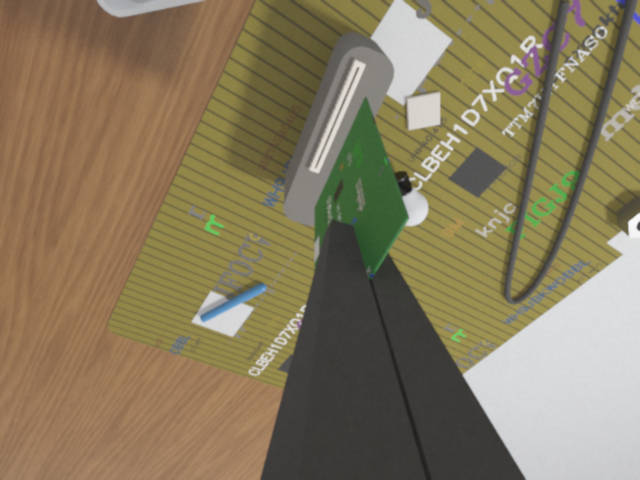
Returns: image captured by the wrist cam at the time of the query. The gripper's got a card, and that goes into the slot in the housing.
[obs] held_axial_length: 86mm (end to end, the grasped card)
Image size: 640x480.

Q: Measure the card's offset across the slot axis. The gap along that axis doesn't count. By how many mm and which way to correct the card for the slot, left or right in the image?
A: 1.6 mm right

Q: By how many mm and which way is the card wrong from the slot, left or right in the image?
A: 1.6 mm left

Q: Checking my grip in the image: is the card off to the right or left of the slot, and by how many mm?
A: Left, 1.6 mm

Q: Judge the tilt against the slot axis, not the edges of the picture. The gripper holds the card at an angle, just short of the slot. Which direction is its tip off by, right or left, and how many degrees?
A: Right, 2 degrees

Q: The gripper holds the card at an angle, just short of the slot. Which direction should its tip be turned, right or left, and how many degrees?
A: Left, 2 degrees

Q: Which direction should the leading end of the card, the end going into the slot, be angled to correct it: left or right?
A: left

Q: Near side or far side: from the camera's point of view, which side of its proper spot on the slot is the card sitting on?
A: Far side

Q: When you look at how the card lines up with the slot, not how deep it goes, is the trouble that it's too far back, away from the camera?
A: Yes
